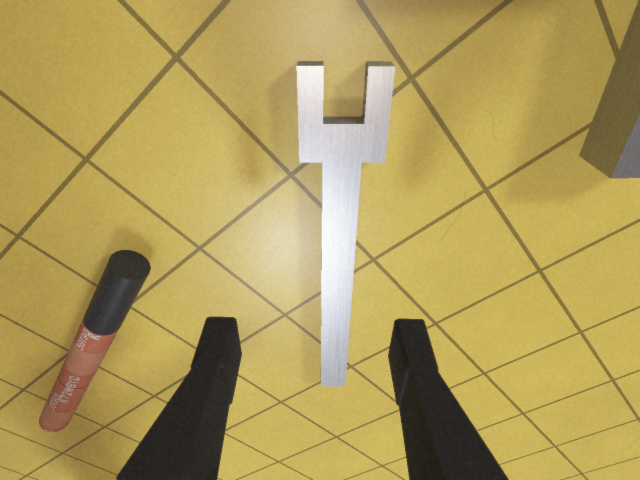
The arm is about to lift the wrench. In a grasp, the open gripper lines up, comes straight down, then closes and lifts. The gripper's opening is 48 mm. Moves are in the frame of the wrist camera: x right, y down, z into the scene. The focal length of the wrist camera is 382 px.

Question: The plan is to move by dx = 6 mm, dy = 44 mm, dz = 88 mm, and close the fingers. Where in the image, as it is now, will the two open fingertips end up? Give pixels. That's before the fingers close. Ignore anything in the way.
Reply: (283, 375) and (371, 376)

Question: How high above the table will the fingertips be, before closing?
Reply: 3 mm

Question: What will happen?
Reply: It's held firmly, and lifts cleanly.
